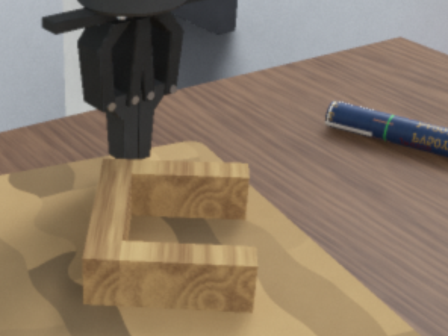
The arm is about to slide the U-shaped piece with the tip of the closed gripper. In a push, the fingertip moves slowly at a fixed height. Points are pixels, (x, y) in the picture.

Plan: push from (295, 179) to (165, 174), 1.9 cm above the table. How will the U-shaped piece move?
It slides, and turns counterclockwise by about 30° (seen from above).
